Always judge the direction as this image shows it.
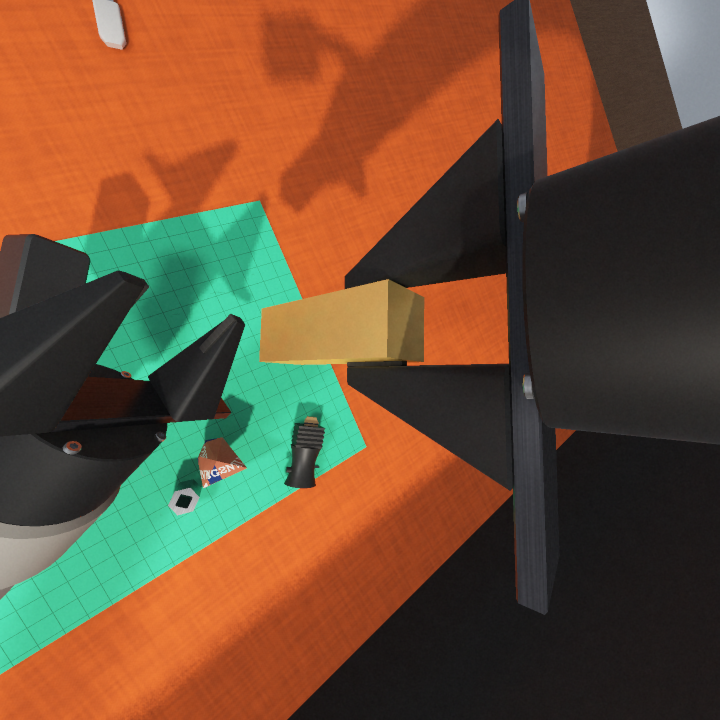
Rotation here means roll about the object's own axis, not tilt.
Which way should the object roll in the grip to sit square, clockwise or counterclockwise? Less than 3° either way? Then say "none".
counterclockwise
